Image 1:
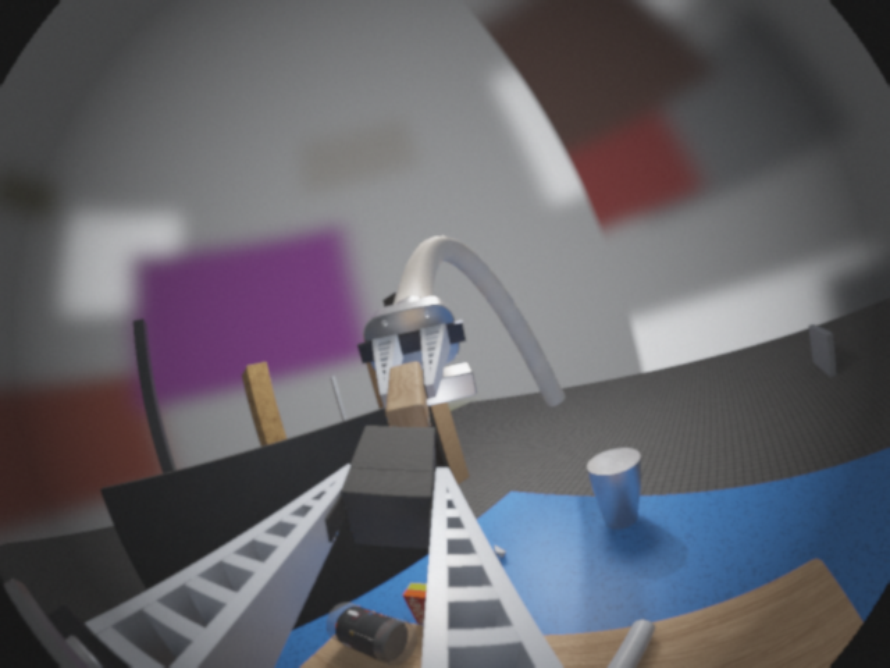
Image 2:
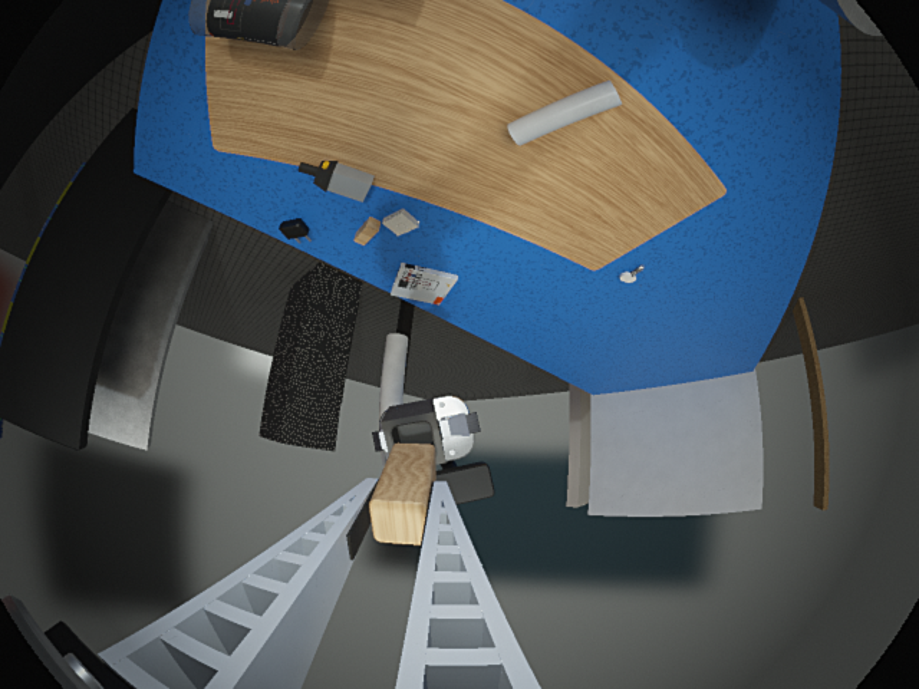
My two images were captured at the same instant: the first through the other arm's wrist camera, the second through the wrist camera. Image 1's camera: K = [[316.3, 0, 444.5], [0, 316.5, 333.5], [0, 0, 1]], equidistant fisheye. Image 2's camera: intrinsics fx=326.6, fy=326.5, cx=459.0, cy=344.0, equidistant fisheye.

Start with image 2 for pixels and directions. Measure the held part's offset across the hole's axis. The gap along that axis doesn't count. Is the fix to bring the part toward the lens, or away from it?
Toward the lens, 1 mm.

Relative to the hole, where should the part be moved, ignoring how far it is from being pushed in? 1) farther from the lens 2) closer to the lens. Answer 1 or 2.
2

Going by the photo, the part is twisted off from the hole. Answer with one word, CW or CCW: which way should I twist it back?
CCW

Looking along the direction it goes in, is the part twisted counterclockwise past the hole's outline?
No.

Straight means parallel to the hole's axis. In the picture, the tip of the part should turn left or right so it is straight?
left

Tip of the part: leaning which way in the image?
Right

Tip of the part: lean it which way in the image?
Left

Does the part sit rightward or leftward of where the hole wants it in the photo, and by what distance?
Rightward, 1 mm

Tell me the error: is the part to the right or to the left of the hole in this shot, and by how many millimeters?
To the right, 1 millimeter

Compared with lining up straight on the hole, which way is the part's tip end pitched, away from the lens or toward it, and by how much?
Toward the lens, 8°

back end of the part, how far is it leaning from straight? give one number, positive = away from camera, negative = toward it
+8°
